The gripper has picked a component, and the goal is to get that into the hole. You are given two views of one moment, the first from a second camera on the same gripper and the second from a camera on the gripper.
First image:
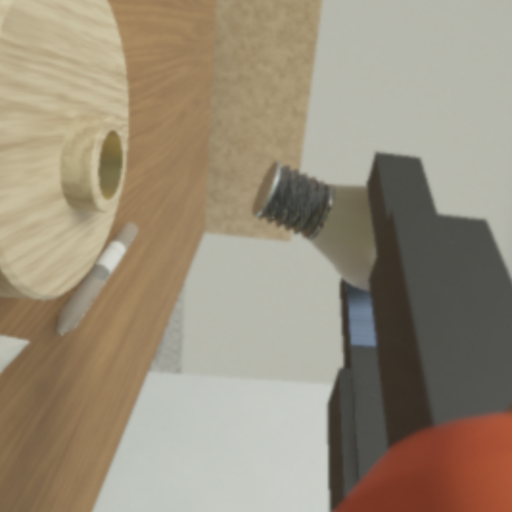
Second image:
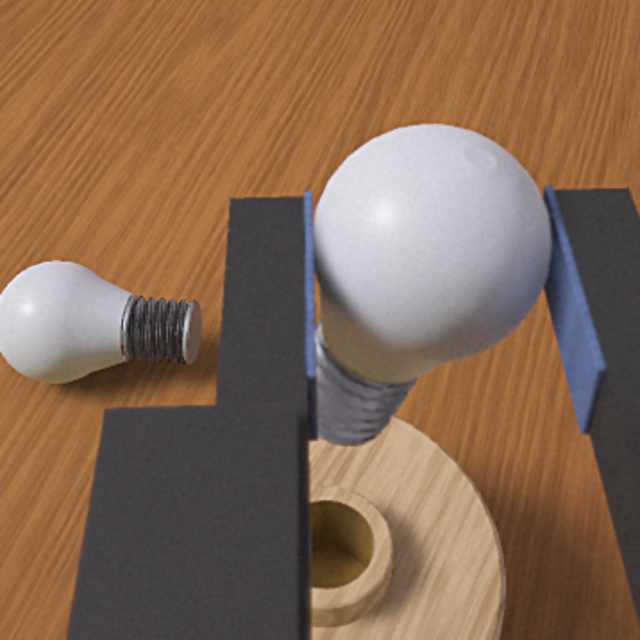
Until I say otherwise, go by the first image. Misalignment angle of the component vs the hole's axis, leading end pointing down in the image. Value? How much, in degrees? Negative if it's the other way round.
-17
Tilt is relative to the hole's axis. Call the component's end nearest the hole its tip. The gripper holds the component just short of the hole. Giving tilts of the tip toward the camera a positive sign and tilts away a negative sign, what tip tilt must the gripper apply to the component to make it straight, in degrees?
-11°
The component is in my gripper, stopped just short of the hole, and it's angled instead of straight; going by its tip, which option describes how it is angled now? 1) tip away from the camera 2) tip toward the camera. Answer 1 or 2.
2
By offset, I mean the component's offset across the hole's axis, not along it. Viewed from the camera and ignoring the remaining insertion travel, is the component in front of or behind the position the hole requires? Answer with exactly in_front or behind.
behind
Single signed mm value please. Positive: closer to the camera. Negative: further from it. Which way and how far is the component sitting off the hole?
-2.2
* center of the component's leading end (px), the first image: (264, 188)
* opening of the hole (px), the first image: (111, 165)
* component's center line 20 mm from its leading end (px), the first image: (329, 216)
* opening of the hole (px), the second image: (325, 543)
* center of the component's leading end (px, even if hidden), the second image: (336, 402)
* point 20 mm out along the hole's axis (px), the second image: (323, 478)
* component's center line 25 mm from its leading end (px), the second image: (397, 299)
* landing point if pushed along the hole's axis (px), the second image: (338, 538)
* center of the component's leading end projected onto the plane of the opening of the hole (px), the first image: (113, 170)
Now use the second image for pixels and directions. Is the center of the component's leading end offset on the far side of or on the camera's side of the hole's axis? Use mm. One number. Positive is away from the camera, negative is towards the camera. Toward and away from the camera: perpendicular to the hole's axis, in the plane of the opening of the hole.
1.0
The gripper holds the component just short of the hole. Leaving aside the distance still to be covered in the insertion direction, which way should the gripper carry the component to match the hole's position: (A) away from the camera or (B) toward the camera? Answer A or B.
B
